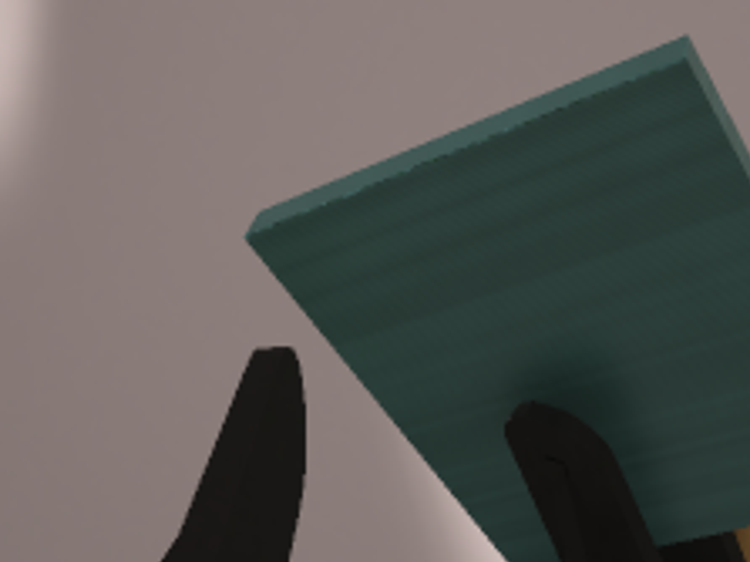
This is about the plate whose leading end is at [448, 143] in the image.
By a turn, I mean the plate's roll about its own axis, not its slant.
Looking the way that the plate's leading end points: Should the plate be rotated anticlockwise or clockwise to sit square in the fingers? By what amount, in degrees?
anticlockwise, 25°
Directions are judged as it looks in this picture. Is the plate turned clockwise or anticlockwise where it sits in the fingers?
anticlockwise
